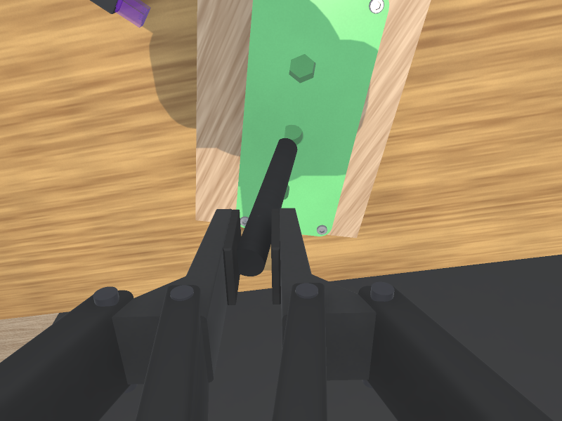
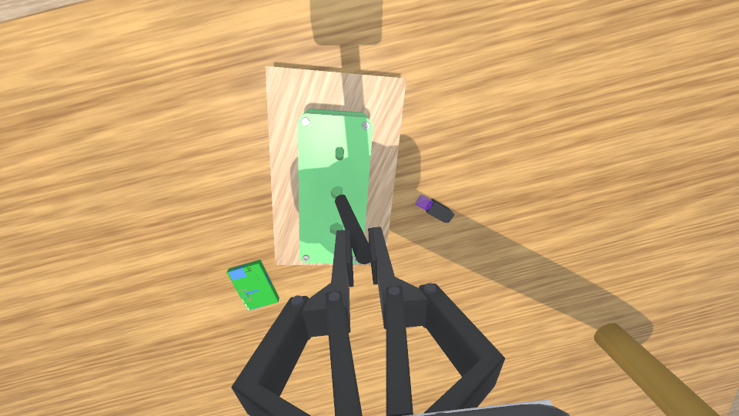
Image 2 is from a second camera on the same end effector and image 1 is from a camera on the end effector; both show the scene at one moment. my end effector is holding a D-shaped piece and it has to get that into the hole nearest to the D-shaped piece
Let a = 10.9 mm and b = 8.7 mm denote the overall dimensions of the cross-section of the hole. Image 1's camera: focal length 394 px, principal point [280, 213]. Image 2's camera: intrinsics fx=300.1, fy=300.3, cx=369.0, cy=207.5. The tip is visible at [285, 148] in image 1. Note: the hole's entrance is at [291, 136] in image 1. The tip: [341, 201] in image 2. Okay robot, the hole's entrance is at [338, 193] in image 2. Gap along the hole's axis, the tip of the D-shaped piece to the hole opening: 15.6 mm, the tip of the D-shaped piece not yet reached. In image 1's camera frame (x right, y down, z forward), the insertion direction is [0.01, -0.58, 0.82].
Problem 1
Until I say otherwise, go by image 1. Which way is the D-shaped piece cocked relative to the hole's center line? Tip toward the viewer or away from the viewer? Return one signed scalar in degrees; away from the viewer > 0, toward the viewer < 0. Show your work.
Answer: If it were straight, the D-shaped piece would be seen about 26° from end-on
It's seen about 26° from end-on
Its back end leans 26 - 26 = 0°
=> 0
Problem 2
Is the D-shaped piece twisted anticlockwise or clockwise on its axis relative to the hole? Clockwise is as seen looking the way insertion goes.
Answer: anticlockwise
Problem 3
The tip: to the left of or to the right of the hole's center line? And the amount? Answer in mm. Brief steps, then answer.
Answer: Tip at [285, 148], hole at [291, 136]
Gap along the axis ≈ 15.6 mm
Pushed straight in, it lands at [285, 134]
Its miss has a component of 5.8 px to the left
Scale that way ≈ 2.07 px/mm
Offset = 5.8 / 2.07 = 2.8 mm
=> 2.8 mm left
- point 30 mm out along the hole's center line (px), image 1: [292, 165]
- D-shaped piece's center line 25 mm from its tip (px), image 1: [276, 175]
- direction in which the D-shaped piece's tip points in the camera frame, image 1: [0.16, -0.56, 0.81]
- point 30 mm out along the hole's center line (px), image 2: [338, 207]
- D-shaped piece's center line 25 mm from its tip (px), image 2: [347, 214]
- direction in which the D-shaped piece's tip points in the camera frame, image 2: [-0.24, -0.39, 0.89]
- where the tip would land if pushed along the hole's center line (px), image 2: [341, 193]
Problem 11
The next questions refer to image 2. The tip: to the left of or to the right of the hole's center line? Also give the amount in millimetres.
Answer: 2.9 mm right
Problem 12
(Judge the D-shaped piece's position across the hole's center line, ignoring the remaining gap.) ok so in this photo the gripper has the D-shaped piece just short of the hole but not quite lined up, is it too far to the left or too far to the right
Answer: too far to the right
